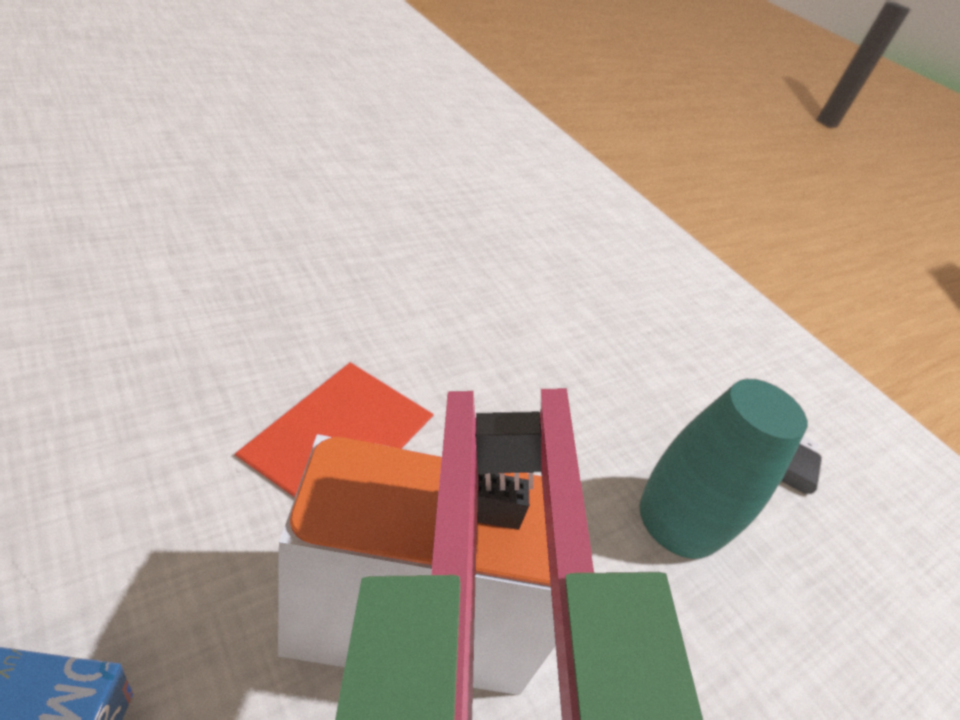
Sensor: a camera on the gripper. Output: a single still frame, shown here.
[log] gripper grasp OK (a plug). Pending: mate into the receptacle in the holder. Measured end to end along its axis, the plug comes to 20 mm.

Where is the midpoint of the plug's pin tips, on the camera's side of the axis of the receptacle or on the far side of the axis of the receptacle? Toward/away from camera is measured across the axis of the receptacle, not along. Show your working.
Tip at [509, 483], receptacle at [499, 486]
Gap along the axis ≈ 1.8 mm
Pushed straight in, it lands at [508, 487]
Its miss has a component of 2.4 px away from the camera
Scale that way ≈ 3.0 px/mm
Offset = 2.4 / 3.0 = 0.8 mm
Answer: Far side

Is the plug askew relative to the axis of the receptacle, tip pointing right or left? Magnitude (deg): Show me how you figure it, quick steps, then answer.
Tip at [509, 483]
20 mm back along its center line: [508, 423]
If it were straight, that would be at [531, 427]
The difference has a component of 23.0 px left
At about 4.36 px/mm, that's 23.0 / 4.36 = 5.3 mm
Its back end leans asin(5.3 / 20) = 15° that way, so its tip points right
Answer: Right, 15 degrees

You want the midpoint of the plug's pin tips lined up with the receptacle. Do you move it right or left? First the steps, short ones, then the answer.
Tip at [509, 483], receptacle at [499, 486]
Gap along the axis ≈ 1.8 mm
Pushed straight in, it lands at [508, 487]
Its miss has a component of 8.0 px right
Scale that way ≈ 4.01 px/mm
Offset = 8.0 / 4.01 = 2.0 mm
Answer: Left

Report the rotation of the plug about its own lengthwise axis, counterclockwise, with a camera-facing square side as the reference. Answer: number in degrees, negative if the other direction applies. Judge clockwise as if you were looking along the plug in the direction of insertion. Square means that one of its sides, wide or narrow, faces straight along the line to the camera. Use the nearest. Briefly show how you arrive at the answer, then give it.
Across its tip, its midline runs from [486, 483] to [532, 482]
Square to the camera, that would run from [486, 483] to [532, 482]
So it's rolled about 0°
Answer: 0

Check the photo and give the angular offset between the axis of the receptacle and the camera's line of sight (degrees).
42 degrees

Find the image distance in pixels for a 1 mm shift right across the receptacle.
4.0
